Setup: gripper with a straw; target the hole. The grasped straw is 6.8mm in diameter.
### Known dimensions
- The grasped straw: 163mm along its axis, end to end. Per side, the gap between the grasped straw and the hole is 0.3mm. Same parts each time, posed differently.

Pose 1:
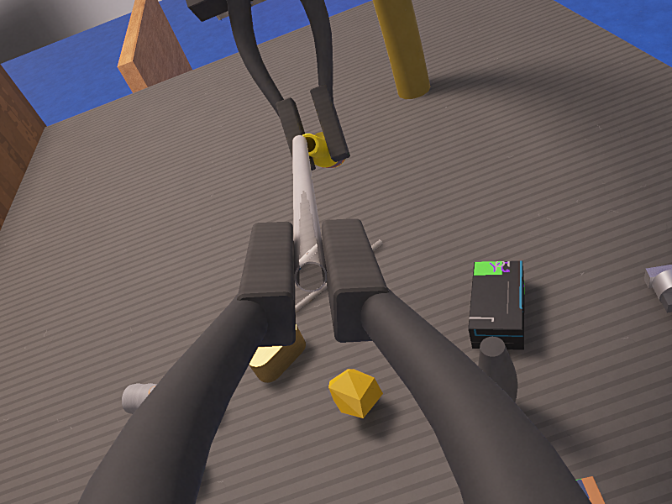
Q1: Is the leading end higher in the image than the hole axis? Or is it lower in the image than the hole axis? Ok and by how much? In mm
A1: 0.9 mm higher
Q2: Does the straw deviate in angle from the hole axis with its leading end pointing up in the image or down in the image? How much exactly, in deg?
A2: 13° up

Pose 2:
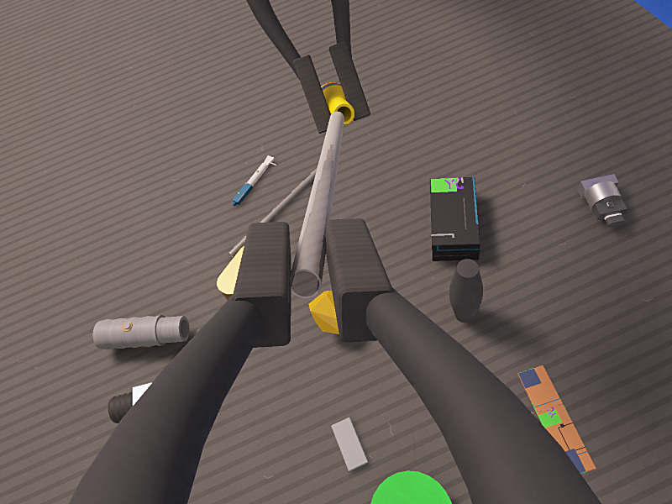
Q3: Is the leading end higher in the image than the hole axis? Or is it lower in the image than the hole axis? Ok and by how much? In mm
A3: 1.2 mm lower
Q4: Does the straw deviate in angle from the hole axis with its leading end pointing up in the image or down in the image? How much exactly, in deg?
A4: 5° up

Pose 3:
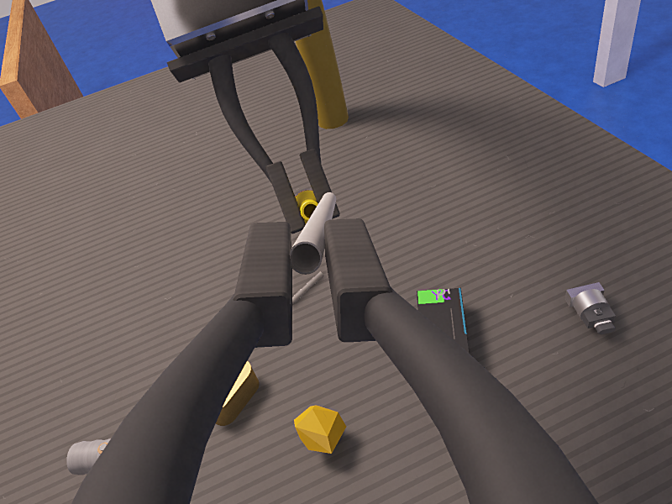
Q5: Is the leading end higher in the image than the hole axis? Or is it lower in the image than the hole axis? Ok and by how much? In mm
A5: 6.1 mm higher
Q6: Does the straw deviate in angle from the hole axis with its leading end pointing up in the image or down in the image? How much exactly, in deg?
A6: 3° up

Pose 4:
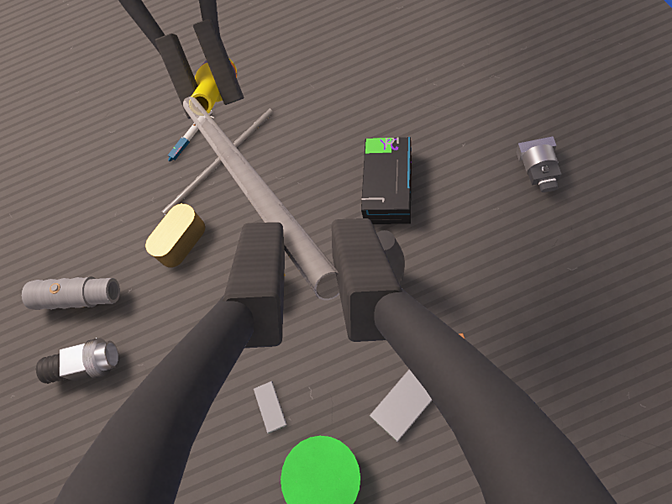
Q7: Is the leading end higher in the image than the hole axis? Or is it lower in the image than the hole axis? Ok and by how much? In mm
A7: 1.3 mm higher
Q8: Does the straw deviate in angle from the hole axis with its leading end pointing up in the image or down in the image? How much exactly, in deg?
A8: 1° up

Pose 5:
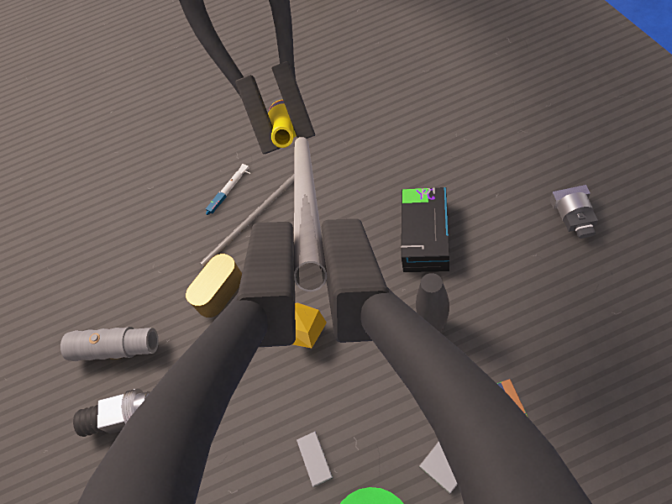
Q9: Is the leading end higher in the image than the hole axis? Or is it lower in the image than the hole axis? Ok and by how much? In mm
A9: 3.5 mm lower
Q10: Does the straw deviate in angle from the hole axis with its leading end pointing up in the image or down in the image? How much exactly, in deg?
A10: 0°

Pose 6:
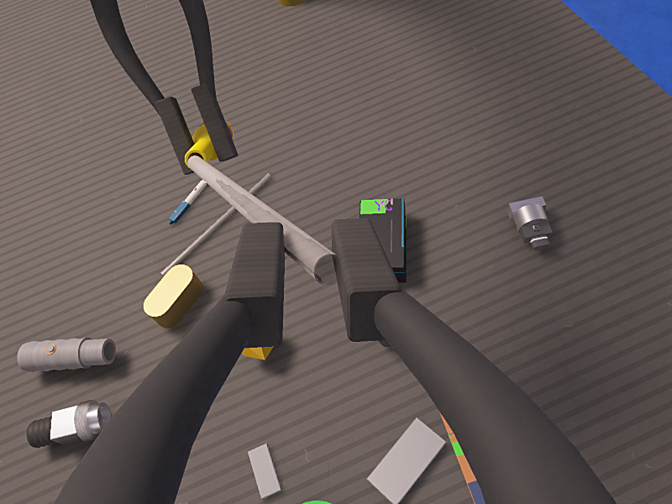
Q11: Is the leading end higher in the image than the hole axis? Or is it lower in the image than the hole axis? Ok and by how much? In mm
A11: 0.3 mm higher
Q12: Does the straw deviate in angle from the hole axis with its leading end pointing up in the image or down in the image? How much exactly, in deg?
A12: 3° down

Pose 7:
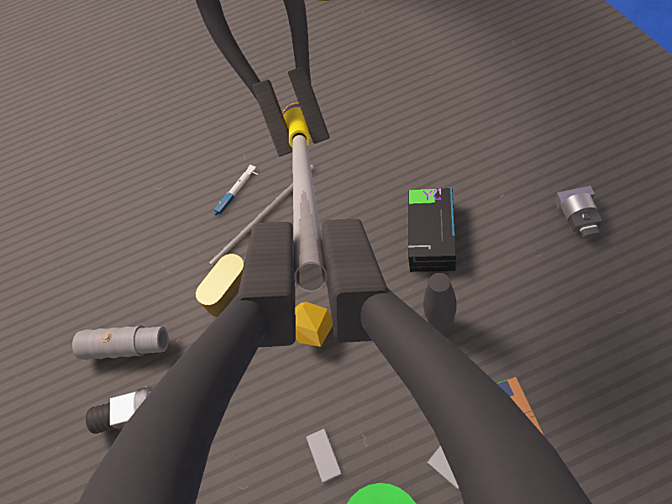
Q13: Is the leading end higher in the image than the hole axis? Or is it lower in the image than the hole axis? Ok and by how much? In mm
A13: 0.0 mm
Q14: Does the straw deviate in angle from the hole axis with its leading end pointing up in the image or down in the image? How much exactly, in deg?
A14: 0°

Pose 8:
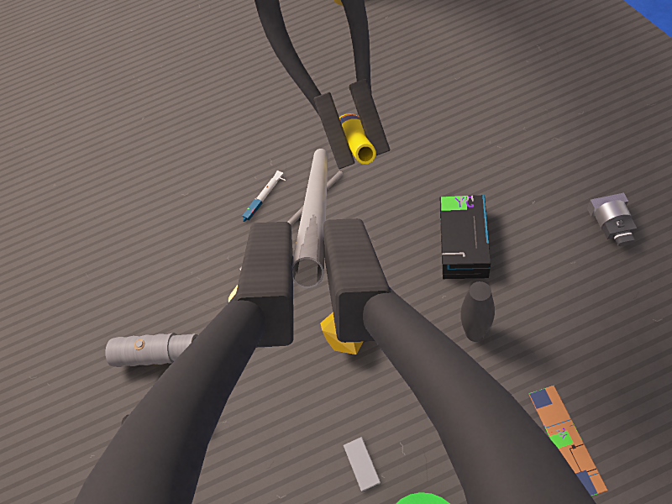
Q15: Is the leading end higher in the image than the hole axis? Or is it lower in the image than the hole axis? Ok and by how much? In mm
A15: 0.2 mm lower
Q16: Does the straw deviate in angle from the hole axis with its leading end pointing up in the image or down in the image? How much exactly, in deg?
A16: 3° down
